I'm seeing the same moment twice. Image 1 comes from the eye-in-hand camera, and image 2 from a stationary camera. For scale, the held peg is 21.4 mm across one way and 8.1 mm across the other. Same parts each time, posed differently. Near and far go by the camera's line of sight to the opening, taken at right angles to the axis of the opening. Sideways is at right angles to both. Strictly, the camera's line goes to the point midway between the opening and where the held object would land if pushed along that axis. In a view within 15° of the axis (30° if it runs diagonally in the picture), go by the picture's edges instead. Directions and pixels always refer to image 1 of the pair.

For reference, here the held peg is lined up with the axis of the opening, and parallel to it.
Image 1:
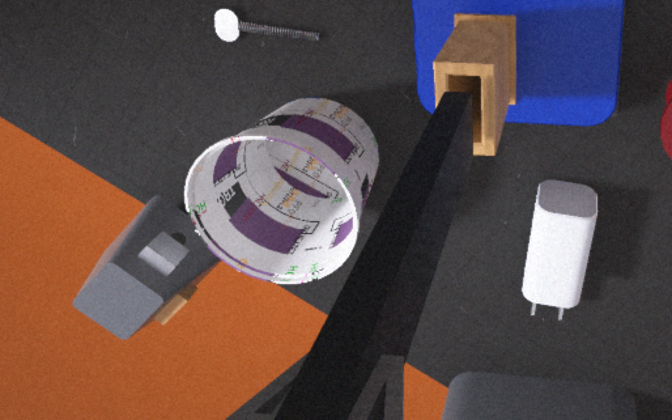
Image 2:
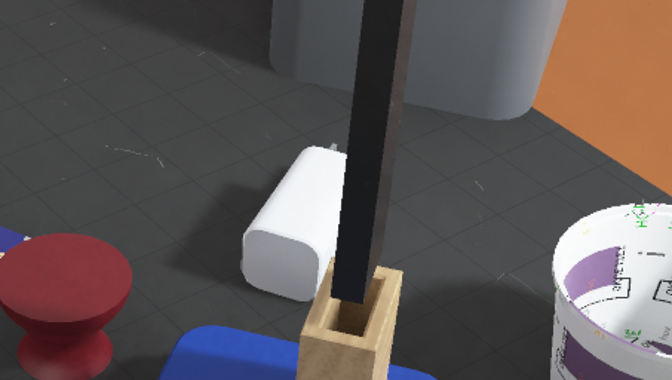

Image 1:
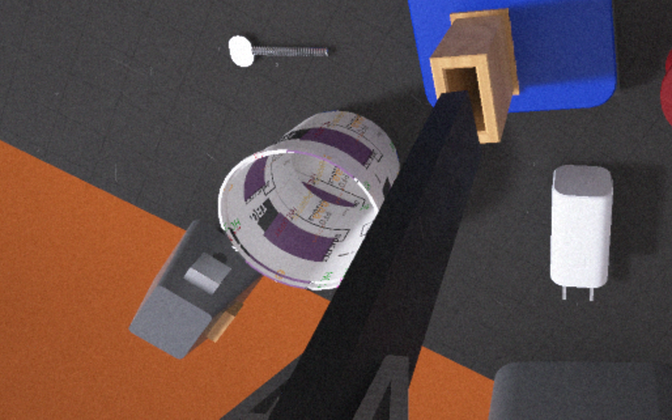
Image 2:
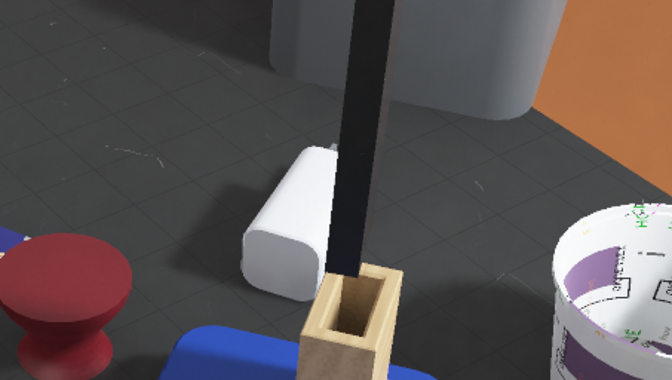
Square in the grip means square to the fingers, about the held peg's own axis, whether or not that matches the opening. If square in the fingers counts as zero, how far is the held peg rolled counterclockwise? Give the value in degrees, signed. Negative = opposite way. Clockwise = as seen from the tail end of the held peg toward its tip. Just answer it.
10.3

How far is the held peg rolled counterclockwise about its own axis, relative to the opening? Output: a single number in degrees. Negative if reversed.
3.2

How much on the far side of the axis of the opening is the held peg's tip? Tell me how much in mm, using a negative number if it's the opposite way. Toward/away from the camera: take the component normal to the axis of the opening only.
-2.2

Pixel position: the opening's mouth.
[465, 101]

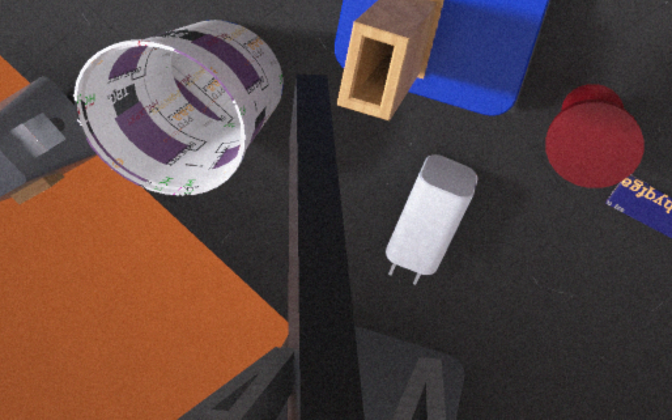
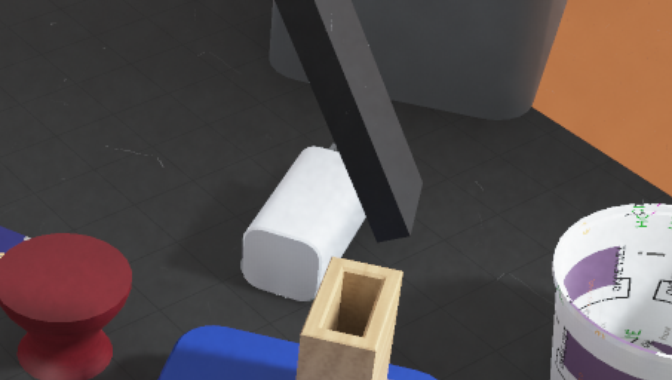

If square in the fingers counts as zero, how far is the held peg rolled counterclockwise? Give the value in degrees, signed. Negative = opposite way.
-14.0

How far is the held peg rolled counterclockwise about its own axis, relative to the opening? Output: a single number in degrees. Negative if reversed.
3.6

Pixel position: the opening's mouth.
[371, 73]

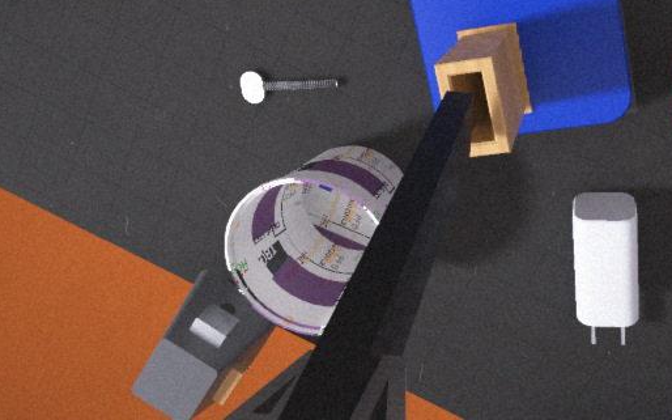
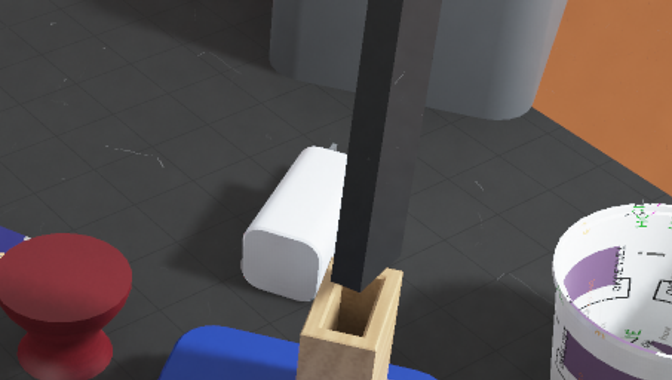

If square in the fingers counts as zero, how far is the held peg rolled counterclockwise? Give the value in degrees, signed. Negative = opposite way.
-4.6

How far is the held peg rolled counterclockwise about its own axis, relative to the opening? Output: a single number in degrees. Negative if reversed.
-16.0

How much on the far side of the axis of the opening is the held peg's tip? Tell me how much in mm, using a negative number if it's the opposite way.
1.6

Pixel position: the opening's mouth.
[472, 109]
